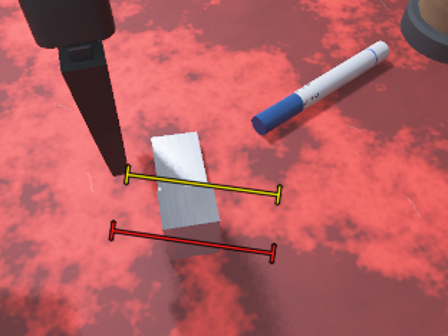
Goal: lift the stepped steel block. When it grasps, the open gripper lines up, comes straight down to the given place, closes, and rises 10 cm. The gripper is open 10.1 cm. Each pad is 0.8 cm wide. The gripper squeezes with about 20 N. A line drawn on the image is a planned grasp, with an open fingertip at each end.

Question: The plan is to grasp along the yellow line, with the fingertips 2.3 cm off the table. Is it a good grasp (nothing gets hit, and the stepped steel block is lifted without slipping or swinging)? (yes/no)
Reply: no
